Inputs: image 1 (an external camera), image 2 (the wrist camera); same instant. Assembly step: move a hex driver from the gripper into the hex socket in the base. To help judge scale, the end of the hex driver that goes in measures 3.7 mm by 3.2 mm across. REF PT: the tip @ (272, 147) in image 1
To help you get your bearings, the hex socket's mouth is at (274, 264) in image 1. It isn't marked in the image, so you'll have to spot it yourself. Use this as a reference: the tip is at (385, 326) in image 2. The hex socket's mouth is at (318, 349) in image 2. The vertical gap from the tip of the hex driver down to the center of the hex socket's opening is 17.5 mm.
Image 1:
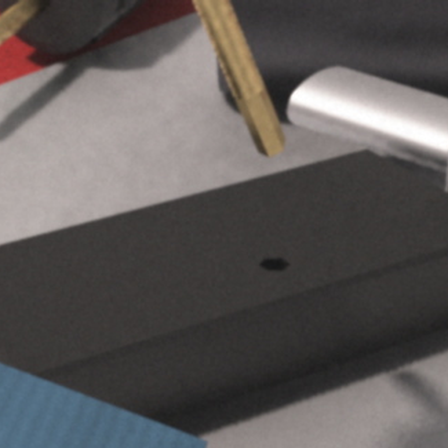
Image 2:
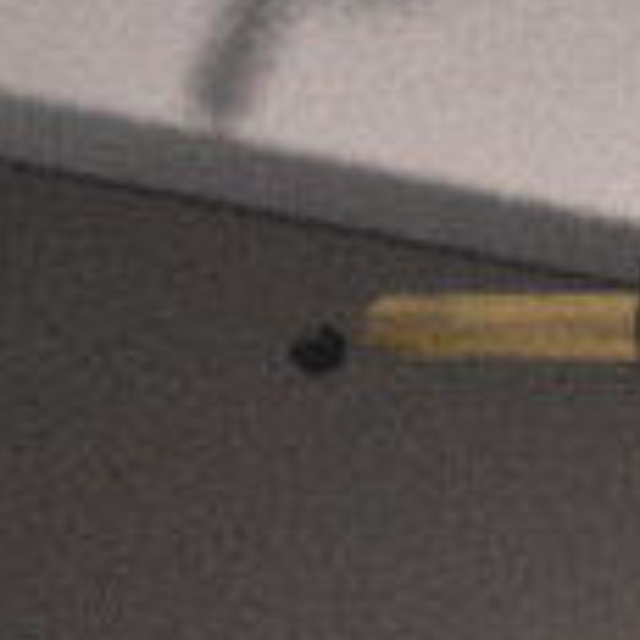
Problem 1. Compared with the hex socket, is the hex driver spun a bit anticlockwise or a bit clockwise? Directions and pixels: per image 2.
anticlockwise
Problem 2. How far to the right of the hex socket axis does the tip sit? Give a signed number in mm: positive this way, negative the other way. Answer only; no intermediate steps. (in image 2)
3
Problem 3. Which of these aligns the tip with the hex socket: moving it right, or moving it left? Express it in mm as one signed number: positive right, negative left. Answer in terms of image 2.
-3
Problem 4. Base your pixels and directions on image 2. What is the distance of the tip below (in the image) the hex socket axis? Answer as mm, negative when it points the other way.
-2
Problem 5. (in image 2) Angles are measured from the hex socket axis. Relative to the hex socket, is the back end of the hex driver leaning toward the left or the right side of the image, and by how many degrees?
Toward the right side, 28 degrees
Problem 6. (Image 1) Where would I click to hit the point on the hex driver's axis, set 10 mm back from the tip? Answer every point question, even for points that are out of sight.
(247, 88)
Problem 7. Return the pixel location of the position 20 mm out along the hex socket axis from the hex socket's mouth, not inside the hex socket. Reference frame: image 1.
(277, 116)
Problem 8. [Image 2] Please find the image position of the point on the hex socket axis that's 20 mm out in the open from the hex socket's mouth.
(338, 360)
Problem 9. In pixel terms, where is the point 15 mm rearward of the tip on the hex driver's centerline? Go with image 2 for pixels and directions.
(526, 326)
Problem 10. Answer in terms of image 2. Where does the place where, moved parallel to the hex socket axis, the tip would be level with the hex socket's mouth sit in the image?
(364, 319)
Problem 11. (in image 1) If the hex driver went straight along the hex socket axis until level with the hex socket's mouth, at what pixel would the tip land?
(270, 276)
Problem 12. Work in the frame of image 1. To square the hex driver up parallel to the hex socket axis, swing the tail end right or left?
right
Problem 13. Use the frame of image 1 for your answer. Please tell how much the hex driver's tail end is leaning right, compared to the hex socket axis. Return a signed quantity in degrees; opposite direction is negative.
-18
